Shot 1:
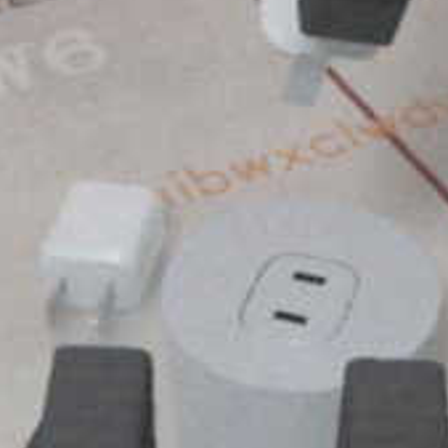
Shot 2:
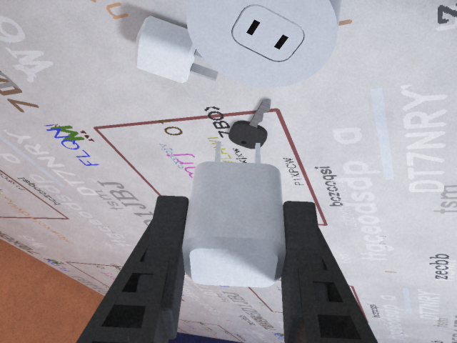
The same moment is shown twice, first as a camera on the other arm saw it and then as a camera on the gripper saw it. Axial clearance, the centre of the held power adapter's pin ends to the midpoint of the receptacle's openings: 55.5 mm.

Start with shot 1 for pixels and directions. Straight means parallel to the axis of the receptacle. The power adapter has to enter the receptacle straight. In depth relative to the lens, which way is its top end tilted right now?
Toward the lens
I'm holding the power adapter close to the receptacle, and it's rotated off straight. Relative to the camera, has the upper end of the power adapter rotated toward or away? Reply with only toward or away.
toward
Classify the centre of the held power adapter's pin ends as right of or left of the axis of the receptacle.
Left
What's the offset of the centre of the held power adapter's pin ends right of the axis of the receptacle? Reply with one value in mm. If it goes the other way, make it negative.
-1.2
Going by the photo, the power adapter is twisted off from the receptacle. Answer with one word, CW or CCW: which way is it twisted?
CCW
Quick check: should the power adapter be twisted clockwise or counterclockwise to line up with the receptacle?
clockwise
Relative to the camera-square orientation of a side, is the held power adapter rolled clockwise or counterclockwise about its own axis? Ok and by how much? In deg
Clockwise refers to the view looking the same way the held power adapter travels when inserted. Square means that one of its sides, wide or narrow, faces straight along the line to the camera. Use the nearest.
Counterclockwise, 17 degrees
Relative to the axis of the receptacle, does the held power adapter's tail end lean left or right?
Right
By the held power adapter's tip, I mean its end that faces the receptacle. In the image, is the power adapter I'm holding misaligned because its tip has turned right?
No
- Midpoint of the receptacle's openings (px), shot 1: x=299, y=297
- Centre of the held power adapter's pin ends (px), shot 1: x=292, y=79
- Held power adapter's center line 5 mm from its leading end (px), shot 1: x=299, y=59
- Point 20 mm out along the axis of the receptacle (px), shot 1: x=299, y=226
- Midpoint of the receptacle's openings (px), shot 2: x=267, y=35
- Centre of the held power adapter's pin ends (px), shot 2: x=238, y=148
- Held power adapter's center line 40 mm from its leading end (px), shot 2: x=233, y=249
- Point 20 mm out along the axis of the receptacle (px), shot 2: x=258, y=70
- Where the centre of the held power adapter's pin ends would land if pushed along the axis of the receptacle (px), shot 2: x=266, y=37
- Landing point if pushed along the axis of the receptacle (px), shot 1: x=294, y=296
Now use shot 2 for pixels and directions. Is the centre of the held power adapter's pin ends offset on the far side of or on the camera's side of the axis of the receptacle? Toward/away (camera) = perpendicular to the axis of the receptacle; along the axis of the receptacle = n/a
Far side
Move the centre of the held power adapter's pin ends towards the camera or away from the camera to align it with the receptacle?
Towards
